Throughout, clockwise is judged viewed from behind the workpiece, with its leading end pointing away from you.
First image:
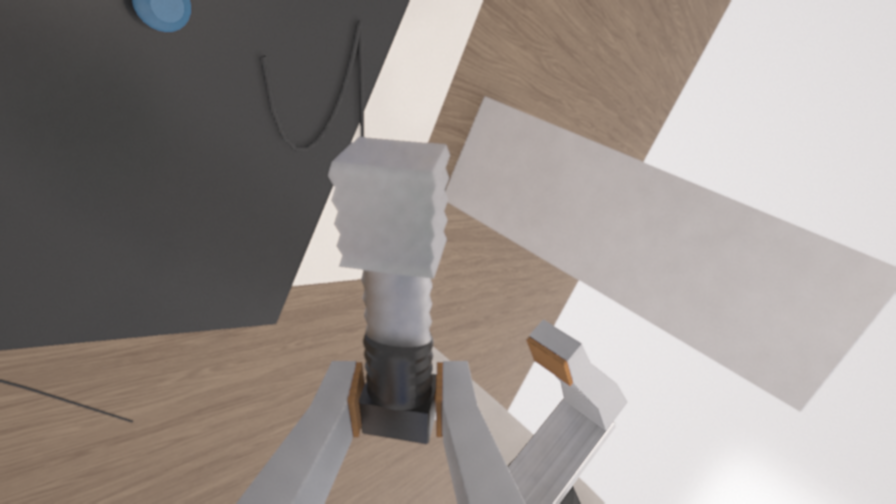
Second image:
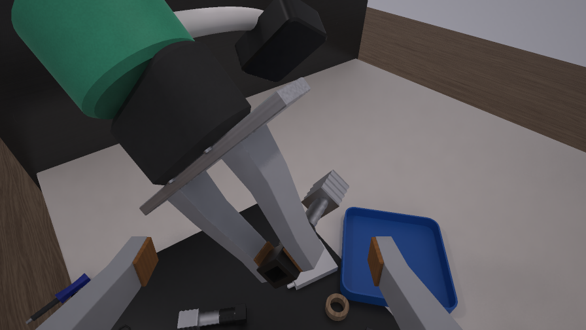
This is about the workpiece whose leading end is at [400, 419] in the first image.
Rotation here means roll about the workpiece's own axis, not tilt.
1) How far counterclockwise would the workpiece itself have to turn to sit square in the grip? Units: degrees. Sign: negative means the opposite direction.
9
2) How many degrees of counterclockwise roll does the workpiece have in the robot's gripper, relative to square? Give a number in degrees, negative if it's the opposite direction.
-9
